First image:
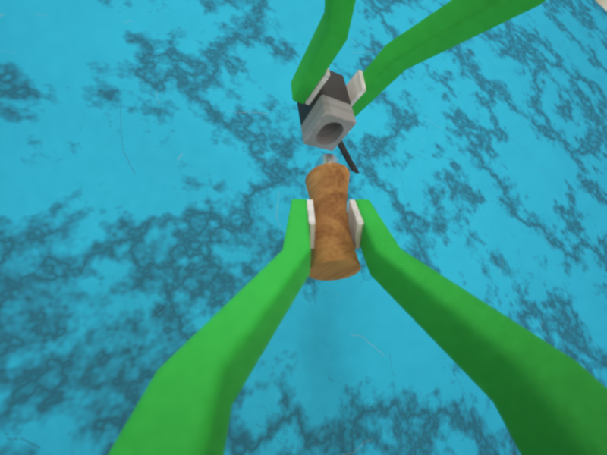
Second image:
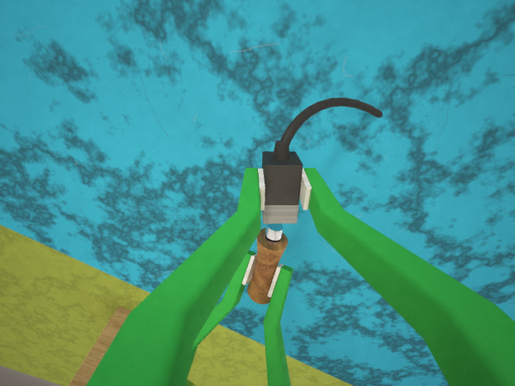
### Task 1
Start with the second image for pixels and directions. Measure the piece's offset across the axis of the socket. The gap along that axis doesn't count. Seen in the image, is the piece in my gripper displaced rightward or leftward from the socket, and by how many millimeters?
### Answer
Leftward, 1 mm

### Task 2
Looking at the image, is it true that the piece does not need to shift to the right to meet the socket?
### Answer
No

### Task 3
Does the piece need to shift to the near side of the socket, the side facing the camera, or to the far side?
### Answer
near

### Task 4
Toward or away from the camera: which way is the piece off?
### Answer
Away from the camera

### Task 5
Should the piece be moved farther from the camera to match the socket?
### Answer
No

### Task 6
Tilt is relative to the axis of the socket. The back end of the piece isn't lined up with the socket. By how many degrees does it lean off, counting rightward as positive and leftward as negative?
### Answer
-8°

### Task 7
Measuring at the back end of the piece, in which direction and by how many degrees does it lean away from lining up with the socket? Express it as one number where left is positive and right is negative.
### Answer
+8°

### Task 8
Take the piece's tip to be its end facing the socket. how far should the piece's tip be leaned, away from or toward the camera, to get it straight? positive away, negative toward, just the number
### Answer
-2°

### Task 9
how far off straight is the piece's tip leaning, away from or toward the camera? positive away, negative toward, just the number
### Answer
+2°

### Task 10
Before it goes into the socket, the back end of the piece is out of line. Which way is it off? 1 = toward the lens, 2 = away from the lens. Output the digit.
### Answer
1
